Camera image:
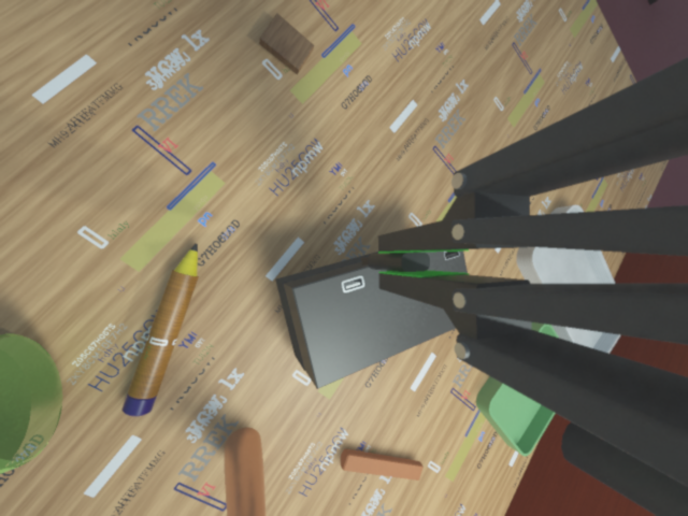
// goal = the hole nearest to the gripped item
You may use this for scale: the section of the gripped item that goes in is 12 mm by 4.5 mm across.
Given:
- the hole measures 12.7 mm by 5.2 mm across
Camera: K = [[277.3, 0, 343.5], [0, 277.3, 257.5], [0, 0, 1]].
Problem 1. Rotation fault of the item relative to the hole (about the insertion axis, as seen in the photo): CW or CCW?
CW

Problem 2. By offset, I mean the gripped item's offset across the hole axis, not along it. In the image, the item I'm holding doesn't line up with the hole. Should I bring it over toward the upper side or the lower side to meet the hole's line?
lower

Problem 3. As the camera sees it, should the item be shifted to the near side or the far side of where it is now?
the near side
